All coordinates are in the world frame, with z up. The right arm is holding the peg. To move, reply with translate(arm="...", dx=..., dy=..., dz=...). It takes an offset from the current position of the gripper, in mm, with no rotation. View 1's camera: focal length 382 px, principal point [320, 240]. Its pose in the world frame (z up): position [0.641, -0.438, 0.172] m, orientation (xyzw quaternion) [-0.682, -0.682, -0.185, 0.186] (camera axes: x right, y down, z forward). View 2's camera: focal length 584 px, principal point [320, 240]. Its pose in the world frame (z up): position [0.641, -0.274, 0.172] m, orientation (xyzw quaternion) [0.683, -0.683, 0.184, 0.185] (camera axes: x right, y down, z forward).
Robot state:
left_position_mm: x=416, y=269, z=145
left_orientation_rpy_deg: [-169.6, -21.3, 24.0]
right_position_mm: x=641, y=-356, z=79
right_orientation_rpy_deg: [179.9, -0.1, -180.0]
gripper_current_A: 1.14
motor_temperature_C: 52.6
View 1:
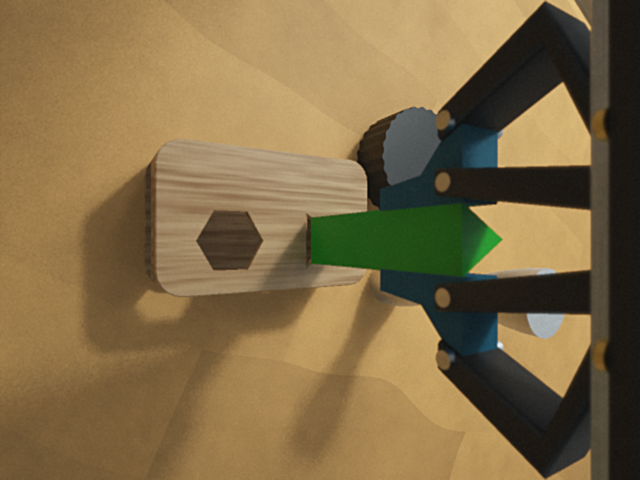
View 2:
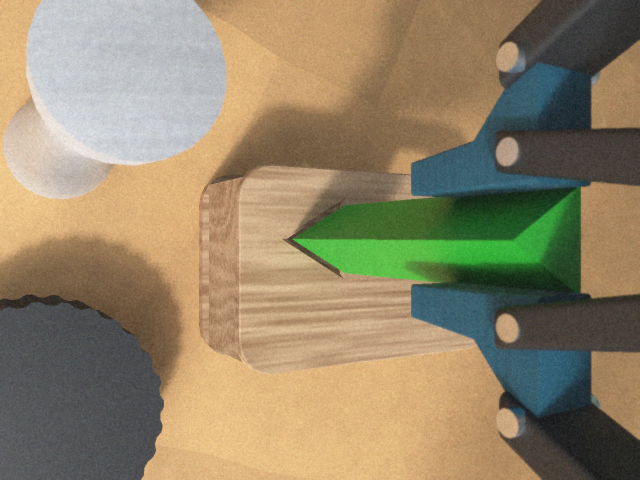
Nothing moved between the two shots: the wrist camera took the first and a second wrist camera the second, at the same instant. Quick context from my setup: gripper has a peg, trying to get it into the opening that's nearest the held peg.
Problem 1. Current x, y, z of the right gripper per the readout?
x=641, y=-356, z=79
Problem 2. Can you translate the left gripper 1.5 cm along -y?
translate(arm="left", dx=0, dy=-15, dz=0)
